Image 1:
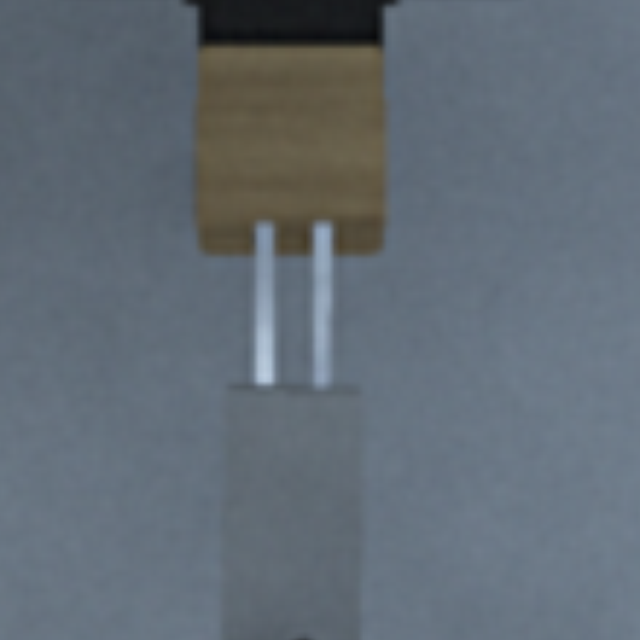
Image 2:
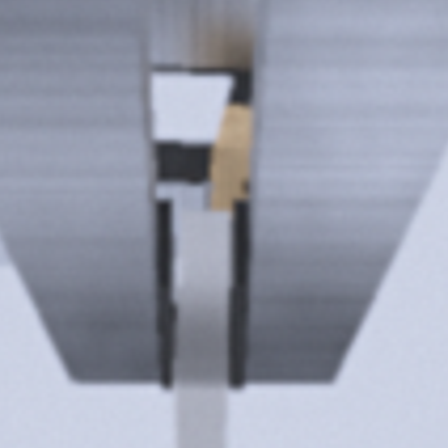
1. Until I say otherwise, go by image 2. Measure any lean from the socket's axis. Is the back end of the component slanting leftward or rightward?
It slants rightward.
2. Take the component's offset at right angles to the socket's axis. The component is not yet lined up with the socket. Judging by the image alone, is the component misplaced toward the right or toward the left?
Toward the left
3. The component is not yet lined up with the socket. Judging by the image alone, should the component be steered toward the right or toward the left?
Toward the right
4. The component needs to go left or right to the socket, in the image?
Right
